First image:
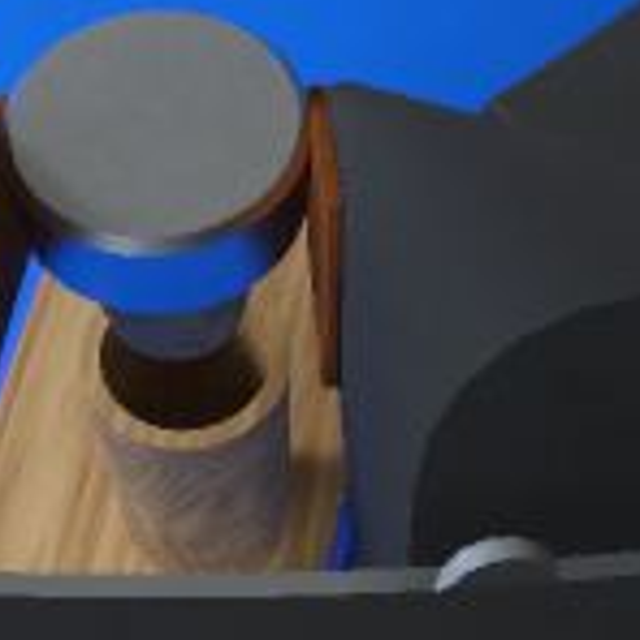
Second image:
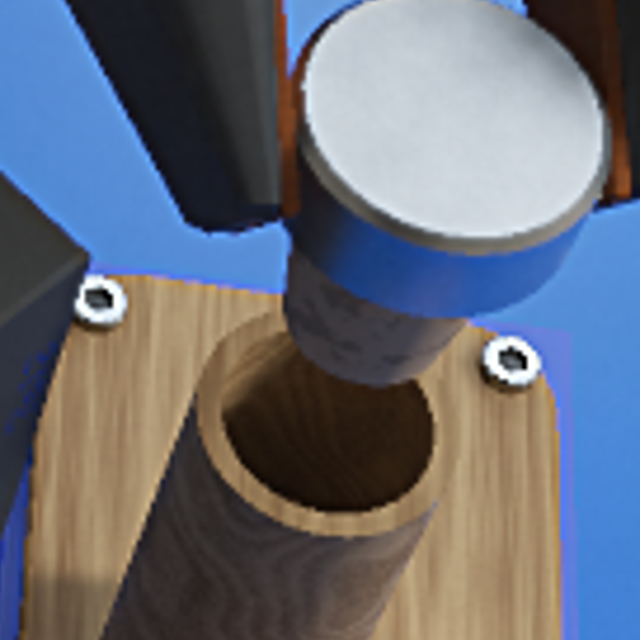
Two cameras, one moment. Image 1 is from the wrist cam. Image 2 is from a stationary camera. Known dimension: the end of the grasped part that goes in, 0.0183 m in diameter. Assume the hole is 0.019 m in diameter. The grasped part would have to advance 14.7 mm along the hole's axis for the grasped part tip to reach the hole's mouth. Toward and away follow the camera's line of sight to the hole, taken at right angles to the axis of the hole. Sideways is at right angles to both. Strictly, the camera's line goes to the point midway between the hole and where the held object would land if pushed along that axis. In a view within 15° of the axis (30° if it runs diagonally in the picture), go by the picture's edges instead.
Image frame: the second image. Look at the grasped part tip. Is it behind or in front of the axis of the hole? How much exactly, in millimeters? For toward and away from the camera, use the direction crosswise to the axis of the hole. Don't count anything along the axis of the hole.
1.2 mm behind
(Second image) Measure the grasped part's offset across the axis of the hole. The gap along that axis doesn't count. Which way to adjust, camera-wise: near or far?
Near.
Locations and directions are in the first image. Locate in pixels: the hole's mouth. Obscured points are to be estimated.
[185, 353]
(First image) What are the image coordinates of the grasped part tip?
[176, 297]
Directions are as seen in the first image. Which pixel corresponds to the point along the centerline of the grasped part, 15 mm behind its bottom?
[165, 213]
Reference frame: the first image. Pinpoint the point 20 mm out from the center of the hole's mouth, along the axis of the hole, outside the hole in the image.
[173, 257]
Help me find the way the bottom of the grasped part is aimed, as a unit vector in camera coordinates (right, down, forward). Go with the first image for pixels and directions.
[0.05, 0.62, 0.78]
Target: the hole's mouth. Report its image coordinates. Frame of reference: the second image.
[327, 419]
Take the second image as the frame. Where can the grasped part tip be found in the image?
[364, 314]
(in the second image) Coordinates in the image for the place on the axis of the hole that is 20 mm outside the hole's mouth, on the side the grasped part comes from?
[383, 293]
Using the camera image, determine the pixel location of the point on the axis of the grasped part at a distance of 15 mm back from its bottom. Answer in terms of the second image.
[408, 213]
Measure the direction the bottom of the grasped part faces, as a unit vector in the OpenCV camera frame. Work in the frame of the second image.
[-0.08, 0.56, 0.83]
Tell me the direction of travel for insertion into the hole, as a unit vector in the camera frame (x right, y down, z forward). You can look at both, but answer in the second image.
[-0.08, 0.56, 0.83]
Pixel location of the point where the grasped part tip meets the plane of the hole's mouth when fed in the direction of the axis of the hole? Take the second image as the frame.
[324, 405]
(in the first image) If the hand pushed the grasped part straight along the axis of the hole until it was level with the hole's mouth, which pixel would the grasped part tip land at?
[184, 364]
